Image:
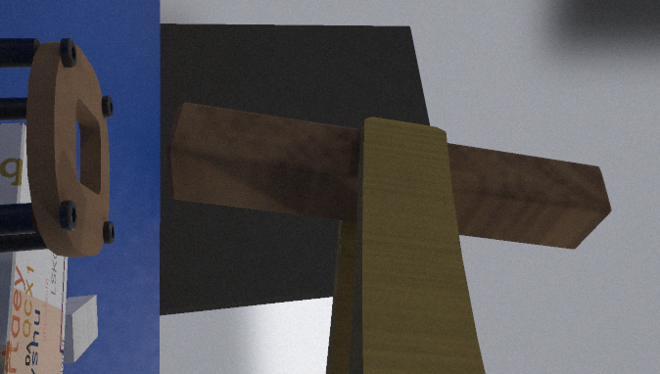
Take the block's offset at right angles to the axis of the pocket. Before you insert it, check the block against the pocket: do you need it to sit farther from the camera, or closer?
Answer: Farther
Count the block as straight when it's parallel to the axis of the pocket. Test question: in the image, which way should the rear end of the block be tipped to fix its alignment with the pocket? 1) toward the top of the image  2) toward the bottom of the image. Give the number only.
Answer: 1
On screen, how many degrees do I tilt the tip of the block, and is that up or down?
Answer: 11°, down
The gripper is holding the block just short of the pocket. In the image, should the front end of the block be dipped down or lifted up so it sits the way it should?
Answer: down
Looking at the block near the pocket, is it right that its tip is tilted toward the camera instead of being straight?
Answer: No
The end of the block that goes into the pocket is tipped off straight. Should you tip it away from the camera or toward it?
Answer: toward
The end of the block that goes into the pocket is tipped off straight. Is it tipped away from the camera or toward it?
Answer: away
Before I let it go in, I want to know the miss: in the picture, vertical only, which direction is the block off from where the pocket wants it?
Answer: Down
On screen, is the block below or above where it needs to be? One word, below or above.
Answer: below
